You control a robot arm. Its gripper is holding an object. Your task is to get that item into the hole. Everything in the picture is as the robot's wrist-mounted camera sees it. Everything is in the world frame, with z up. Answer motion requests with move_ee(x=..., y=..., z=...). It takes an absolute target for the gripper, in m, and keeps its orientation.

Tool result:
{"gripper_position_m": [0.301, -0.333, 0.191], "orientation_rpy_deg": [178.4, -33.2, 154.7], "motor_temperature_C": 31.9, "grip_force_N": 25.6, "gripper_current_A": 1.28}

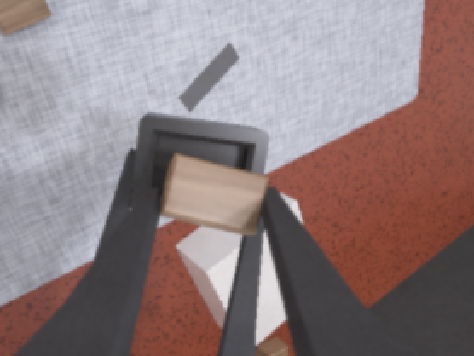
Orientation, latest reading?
[178.4, -33.2, 154.7]
